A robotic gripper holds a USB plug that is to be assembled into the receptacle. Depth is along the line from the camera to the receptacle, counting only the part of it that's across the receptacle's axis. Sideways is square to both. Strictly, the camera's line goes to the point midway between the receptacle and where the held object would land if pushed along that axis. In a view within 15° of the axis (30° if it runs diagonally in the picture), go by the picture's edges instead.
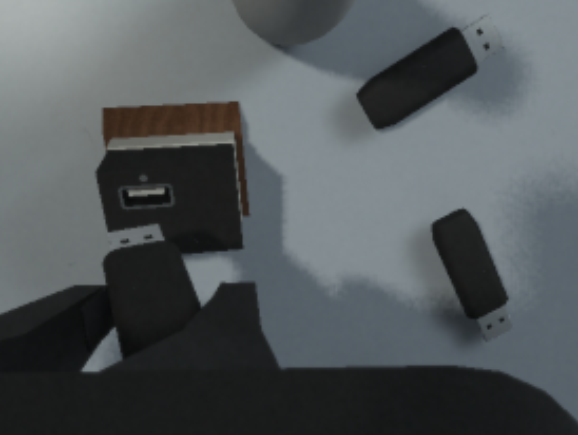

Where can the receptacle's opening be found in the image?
(146, 196)
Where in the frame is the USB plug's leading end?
(134, 235)
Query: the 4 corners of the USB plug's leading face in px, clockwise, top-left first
(107, 232), (158, 223), (161, 238), (110, 248)
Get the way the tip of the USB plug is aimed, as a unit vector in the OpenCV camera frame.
[-0.41, -0.54, 0.73]
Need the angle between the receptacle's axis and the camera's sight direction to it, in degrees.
21°
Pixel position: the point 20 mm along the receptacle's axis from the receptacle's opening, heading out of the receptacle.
(138, 223)
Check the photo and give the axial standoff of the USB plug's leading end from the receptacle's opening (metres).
0.0238 m
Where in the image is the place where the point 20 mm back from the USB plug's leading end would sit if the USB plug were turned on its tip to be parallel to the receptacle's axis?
(123, 271)
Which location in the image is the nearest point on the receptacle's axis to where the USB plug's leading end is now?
(137, 229)
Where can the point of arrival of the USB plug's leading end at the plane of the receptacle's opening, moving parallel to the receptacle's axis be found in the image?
(144, 202)
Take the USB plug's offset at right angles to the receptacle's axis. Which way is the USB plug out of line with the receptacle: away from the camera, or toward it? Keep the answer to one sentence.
It is out of line away from the camera.
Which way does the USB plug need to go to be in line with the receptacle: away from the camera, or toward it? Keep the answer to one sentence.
It needs to go toward the camera.
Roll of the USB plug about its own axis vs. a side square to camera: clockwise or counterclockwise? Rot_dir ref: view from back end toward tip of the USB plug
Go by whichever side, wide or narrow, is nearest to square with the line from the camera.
Clockwise
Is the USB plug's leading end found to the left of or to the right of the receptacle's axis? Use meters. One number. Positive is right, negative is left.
-0.0001
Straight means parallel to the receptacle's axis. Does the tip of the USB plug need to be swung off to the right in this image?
Yes.
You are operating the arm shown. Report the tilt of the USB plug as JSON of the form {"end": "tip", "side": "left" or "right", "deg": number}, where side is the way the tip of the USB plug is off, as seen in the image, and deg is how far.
{"end": "tip", "side": "left", "deg": 15}
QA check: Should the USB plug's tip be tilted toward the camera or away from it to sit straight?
The tip should be tilted 3° away from the camera.
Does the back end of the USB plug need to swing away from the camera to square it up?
No
